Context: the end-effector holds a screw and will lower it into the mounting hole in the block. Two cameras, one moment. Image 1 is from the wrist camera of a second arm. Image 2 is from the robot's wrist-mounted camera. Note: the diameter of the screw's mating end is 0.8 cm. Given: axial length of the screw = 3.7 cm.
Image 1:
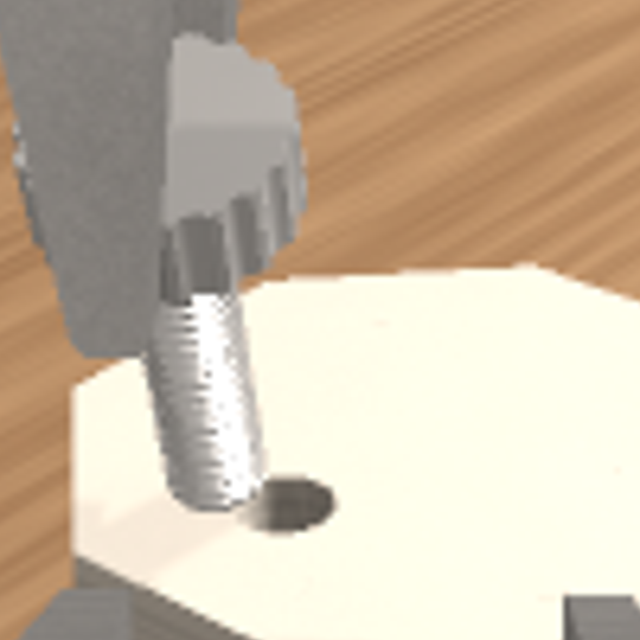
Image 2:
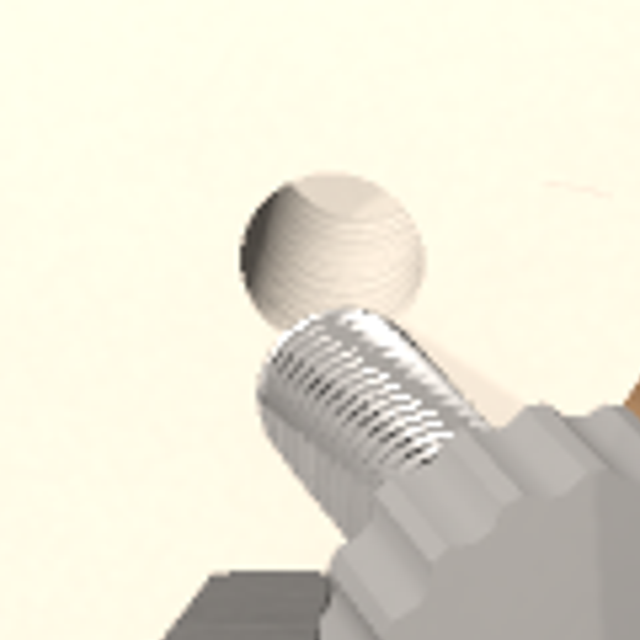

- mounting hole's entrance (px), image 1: [283, 504]
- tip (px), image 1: [217, 475]
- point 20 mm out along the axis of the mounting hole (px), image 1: [276, 279]
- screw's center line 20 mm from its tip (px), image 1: [186, 302]
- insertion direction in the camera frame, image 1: [-0.01, 0.88, 0.48]
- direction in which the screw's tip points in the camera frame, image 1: [0.04, 0.67, 0.74]
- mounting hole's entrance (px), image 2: [332, 261]
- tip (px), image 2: [337, 386]
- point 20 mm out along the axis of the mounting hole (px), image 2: [301, 407]
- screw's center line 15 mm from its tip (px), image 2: [434, 502]
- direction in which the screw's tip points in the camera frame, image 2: [-0.36, -0.26, 0.89]
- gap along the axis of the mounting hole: 2.5 mm
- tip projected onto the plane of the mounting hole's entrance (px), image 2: [341, 368]
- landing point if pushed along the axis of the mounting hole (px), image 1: [218, 503]

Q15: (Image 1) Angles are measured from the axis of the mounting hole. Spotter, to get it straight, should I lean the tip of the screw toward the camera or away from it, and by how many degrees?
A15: Toward the camera, 19°

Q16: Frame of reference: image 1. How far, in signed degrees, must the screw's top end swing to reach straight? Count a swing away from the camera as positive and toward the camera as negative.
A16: +19°

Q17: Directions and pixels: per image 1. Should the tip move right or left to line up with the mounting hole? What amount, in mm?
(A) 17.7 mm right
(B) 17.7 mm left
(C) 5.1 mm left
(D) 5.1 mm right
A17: D

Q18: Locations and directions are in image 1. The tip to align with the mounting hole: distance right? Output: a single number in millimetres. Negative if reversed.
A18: +5.1

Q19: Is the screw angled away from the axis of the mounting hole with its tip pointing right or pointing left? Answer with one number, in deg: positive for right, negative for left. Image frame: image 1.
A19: +4

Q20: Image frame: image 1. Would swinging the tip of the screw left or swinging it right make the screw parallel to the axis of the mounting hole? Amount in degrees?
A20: 4 degrees left

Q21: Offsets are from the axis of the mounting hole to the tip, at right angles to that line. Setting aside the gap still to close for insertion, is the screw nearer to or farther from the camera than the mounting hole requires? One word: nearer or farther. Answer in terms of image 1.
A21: farther

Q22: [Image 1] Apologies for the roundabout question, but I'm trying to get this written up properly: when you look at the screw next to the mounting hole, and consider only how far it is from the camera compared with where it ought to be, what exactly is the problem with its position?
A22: It's too far from the camera
